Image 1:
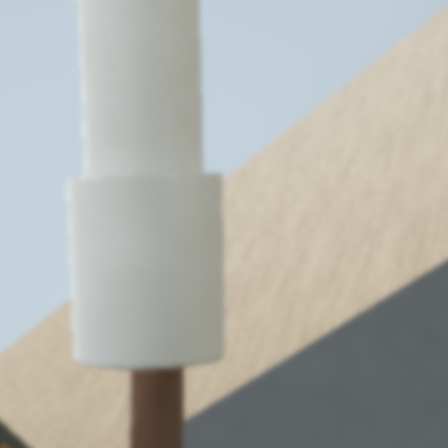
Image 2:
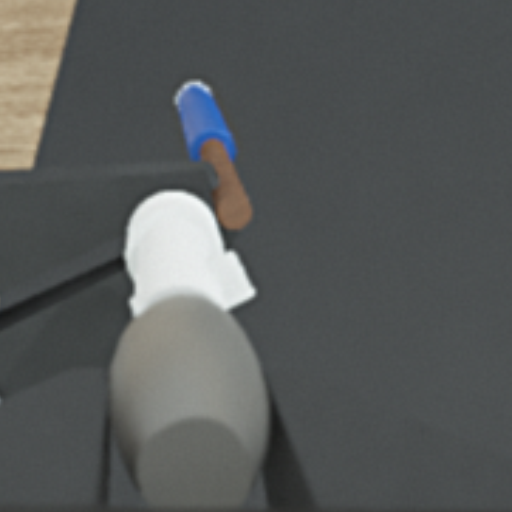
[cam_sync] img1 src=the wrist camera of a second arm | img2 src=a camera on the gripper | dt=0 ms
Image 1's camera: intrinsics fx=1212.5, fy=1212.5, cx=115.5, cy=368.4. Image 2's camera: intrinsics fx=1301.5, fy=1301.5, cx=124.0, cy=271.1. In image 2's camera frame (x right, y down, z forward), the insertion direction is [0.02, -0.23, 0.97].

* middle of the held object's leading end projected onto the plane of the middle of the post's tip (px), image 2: [172, 235]
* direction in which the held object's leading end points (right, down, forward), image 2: [0.02, -0.19, 0.98]
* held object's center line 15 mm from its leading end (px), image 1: [144, 182]
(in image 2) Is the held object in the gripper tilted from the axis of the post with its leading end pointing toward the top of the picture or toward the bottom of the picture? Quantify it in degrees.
2 degrees down
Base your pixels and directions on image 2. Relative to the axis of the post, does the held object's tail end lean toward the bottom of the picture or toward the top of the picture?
up
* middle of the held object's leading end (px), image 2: [172, 235]
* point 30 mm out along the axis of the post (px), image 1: [159, 15]
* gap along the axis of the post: 0 mm
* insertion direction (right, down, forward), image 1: [0.00, 0.98, 0.17]
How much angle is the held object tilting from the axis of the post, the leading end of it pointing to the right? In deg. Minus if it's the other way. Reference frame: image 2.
0
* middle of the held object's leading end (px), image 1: [150, 357]
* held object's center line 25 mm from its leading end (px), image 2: [175, 268]
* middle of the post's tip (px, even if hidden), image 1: [157, 345]
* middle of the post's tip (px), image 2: [234, 212]
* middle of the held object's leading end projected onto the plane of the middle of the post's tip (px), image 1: [150, 362]
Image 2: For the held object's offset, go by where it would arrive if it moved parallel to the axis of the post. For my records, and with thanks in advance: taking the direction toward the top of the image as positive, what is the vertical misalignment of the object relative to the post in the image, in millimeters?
-3 mm
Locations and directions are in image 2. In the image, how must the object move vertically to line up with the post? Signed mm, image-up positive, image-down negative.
+3 mm
